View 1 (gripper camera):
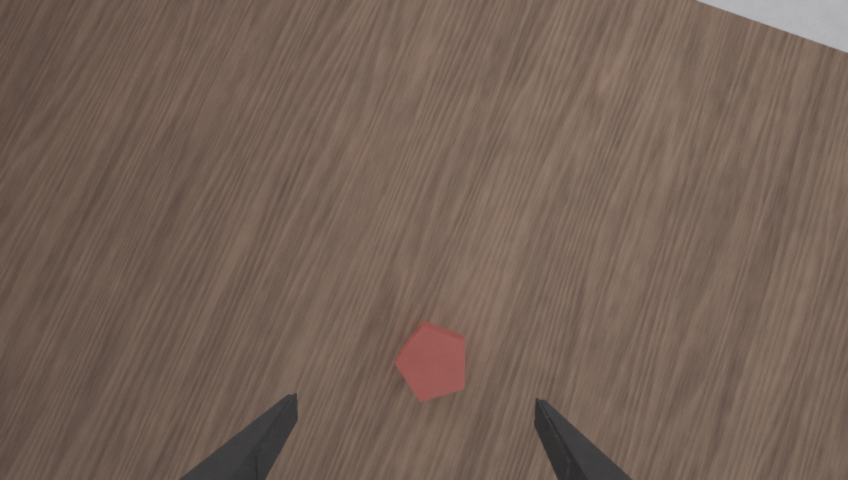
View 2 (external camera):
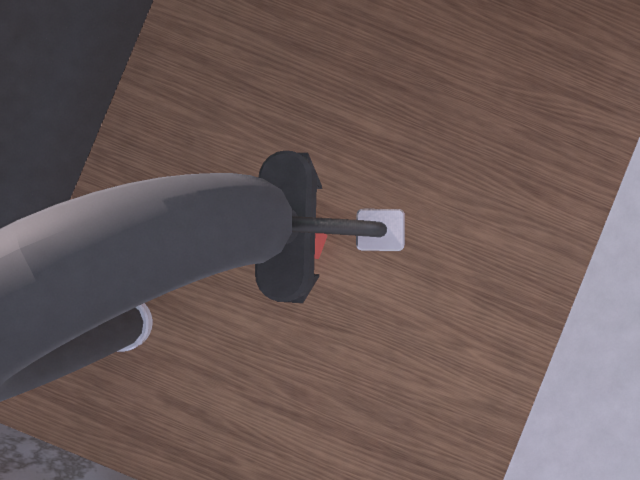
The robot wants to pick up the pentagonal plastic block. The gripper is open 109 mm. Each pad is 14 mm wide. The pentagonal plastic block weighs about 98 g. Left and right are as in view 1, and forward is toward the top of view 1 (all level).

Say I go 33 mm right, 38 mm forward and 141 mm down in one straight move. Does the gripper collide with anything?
No.
